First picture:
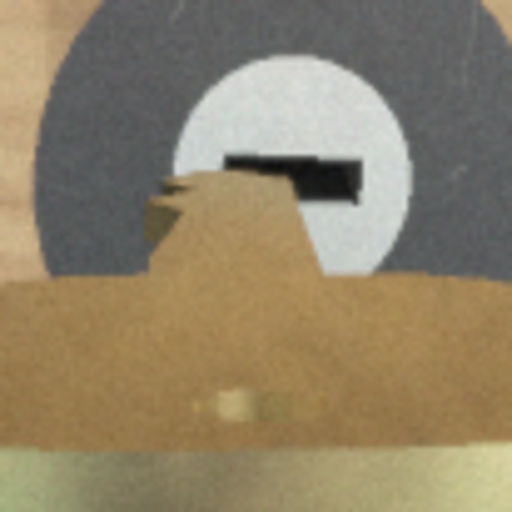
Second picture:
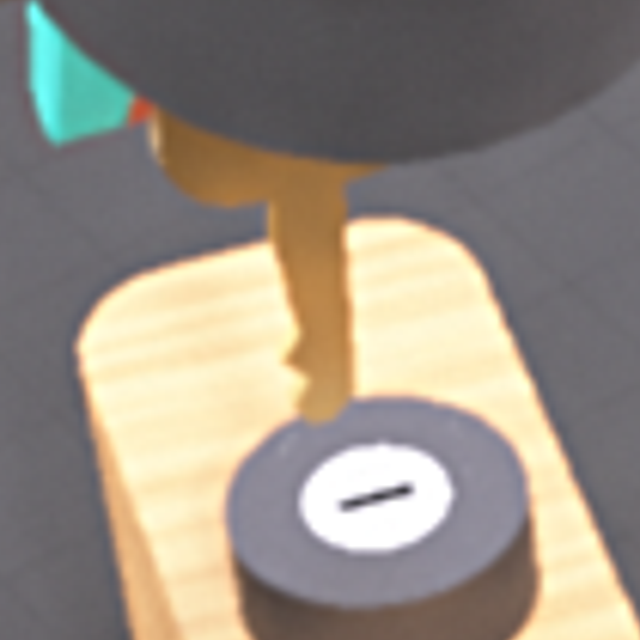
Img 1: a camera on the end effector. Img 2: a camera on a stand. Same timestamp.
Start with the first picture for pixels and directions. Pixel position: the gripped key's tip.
(215, 189)

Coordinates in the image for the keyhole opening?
(291, 178)

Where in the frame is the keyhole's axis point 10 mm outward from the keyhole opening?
(294, 191)

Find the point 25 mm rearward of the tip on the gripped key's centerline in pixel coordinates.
(231, 286)

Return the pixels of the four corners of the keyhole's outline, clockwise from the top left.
(222, 152), (362, 158), (361, 204), (220, 199)

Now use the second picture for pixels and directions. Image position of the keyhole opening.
(376, 498)

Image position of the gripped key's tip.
(319, 415)

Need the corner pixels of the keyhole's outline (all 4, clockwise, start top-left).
(332, 500), (413, 479), (420, 496), (339, 517)

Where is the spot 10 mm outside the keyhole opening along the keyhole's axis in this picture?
(364, 419)

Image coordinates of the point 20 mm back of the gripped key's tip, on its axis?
(308, 260)

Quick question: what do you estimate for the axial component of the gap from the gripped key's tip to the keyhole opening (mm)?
11.7

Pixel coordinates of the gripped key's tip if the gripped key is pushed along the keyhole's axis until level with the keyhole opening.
(334, 508)

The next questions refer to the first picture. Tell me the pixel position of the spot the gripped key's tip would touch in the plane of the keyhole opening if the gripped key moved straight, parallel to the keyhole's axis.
(218, 174)

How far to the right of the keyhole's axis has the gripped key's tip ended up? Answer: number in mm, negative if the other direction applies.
-4.0

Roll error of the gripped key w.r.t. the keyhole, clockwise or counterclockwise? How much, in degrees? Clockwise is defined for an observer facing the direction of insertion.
2.4 degrees counterclockwise

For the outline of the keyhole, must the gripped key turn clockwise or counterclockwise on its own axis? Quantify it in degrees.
2.4 degrees clockwise

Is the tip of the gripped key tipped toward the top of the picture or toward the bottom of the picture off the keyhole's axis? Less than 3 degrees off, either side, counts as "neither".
up

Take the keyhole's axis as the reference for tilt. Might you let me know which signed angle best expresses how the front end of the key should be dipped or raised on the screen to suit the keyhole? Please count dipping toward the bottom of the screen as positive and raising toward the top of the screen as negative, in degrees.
+4.7°

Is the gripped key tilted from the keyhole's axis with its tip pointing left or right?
left

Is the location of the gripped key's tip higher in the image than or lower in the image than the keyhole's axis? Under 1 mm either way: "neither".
neither

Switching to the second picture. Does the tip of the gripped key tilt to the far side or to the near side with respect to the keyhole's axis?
far side

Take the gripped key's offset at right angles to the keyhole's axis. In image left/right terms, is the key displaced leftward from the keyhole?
Yes

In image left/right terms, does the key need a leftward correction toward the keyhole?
No
